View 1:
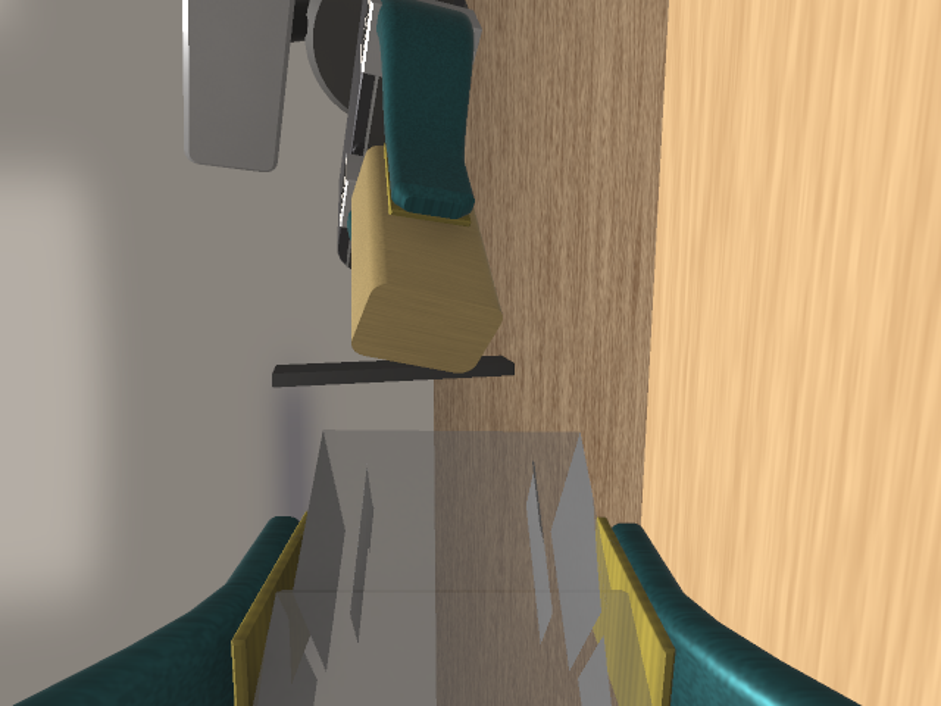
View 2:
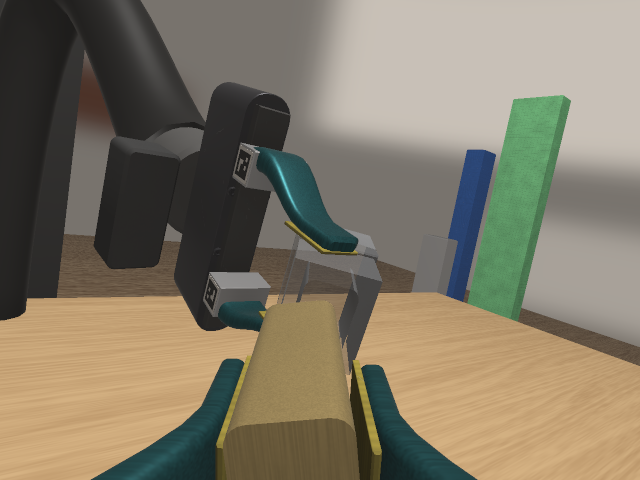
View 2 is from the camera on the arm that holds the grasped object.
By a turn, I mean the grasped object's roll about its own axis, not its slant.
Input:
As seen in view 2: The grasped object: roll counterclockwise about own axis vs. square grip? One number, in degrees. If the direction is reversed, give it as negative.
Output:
8
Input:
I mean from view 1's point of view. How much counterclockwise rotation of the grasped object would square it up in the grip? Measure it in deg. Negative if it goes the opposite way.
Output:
8
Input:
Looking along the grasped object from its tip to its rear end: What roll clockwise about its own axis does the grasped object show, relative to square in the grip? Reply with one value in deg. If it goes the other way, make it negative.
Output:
8
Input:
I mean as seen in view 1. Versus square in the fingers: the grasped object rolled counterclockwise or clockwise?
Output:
clockwise
